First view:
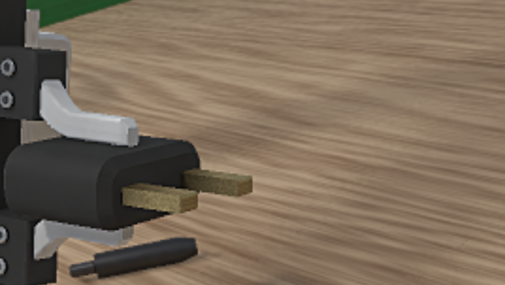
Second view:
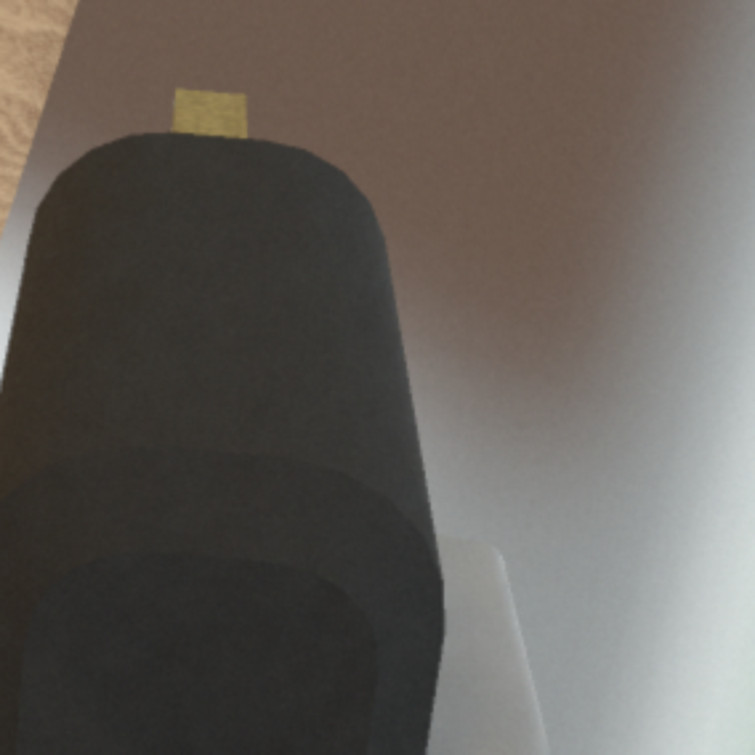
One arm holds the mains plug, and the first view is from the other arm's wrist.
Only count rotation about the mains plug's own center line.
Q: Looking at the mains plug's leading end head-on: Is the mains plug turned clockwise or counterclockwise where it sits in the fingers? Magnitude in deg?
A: Counterclockwise, 5°
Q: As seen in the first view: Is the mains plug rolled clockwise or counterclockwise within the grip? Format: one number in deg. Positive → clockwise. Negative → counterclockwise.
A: -5
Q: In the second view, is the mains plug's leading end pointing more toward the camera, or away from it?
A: Away
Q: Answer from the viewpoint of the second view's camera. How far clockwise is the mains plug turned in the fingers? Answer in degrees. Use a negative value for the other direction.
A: 5
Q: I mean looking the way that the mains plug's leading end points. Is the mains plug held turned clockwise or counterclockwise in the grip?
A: Clockwise
